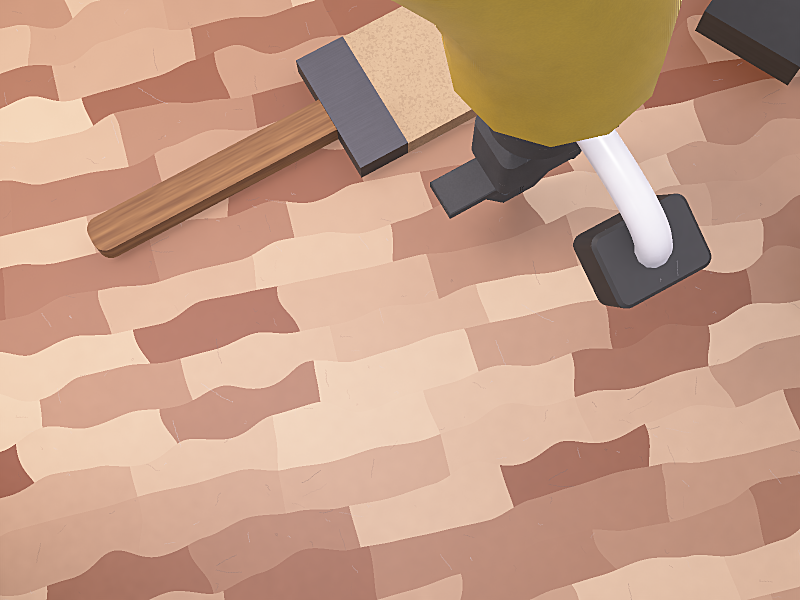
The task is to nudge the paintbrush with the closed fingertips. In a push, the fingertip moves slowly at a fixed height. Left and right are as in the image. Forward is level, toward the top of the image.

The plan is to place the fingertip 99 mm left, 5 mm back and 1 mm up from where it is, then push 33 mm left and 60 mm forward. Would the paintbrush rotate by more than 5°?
Yes.
